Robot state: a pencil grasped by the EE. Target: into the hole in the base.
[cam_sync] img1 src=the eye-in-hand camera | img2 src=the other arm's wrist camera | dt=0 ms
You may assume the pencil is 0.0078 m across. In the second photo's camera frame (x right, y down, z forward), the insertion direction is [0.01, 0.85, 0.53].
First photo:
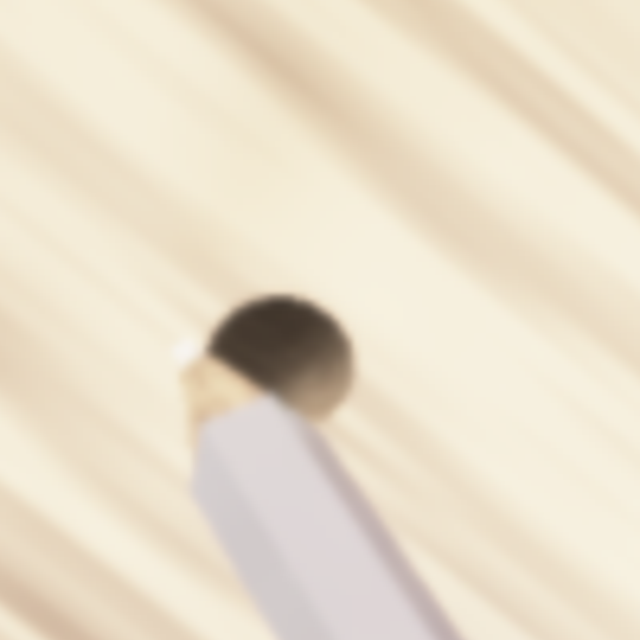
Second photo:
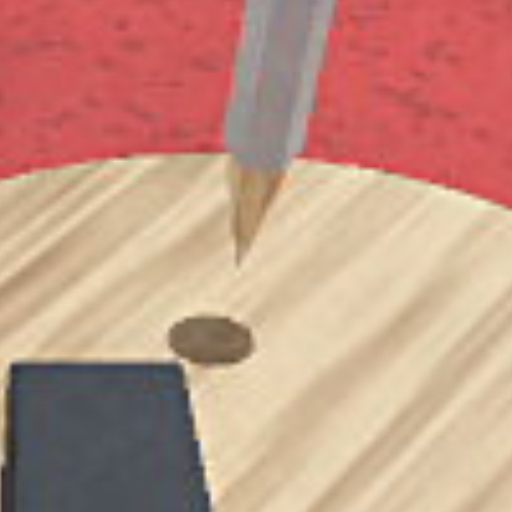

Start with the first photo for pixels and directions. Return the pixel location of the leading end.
(183, 347)
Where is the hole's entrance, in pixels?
(279, 364)
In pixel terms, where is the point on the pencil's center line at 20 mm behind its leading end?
(266, 478)
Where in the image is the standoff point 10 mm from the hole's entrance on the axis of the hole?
(274, 432)
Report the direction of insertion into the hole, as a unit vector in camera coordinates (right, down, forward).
[-0.09, -0.33, 0.94]
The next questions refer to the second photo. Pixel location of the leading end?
(237, 264)
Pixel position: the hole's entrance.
(210, 340)
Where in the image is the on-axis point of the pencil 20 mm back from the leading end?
(264, 129)
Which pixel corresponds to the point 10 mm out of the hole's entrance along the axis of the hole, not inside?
(216, 258)
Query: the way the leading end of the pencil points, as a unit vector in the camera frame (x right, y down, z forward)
[-0.03, 0.68, 0.73]
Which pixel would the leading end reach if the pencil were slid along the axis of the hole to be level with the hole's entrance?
(233, 308)
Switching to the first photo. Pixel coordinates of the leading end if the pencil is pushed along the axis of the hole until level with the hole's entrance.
(187, 311)
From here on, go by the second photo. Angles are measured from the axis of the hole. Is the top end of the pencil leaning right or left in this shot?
Right.
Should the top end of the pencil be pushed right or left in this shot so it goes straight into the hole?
Left.
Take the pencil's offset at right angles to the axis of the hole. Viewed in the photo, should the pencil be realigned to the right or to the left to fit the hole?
Left
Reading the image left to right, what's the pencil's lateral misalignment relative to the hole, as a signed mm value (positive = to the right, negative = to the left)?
+2.1 mm
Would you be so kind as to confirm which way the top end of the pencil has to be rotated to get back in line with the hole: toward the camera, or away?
Away
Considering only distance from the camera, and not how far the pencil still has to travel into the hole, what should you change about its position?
Move it closer to the camera
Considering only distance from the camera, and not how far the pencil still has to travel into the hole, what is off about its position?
It is too far from the camera
